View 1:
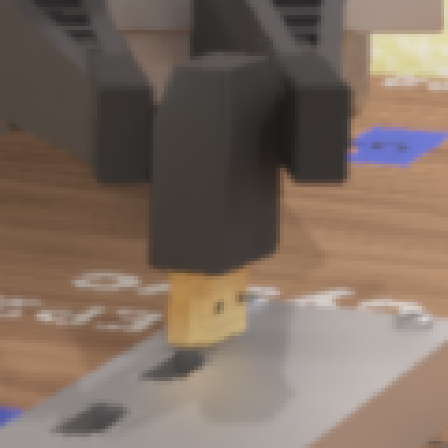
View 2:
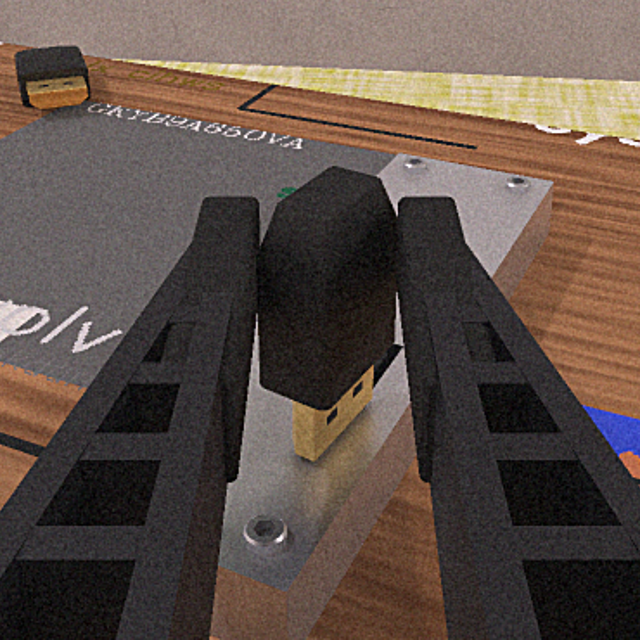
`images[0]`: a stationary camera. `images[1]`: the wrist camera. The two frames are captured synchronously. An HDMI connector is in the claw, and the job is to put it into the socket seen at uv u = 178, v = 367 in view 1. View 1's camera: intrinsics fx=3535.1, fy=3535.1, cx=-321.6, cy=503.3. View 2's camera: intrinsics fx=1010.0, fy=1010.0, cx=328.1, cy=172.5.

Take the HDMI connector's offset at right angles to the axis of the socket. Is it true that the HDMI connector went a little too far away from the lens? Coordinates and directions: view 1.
Yes

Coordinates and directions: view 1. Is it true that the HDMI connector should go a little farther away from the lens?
No

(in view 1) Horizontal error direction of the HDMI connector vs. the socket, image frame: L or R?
R

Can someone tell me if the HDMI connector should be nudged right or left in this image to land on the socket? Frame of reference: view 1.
It should be nudged left.

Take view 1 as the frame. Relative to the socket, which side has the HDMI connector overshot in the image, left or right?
Right
